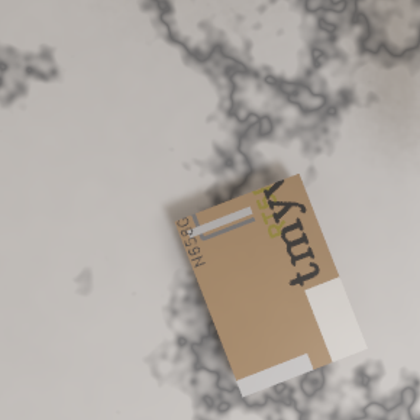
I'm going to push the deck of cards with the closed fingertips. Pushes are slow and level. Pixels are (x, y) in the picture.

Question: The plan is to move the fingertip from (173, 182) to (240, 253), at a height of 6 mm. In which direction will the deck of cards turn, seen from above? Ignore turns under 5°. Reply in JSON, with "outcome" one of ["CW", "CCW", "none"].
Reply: {"outcome": "none"}
